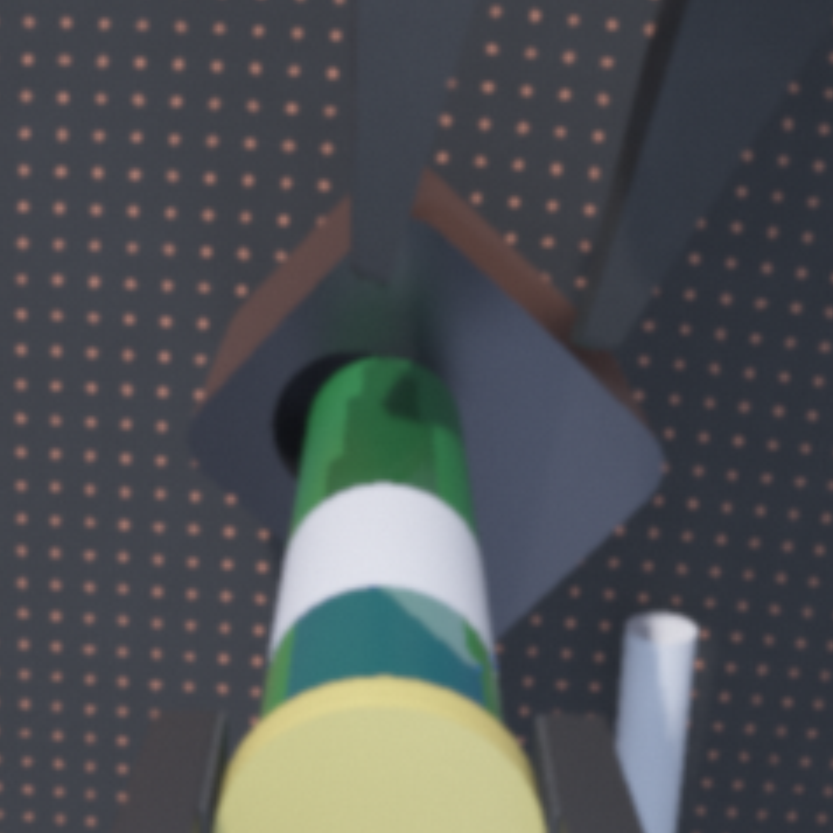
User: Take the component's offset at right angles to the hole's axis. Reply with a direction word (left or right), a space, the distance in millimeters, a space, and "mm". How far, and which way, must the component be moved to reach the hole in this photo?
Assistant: left 6.0 mm

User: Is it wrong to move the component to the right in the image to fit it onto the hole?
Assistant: Yes

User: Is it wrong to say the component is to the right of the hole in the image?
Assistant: No
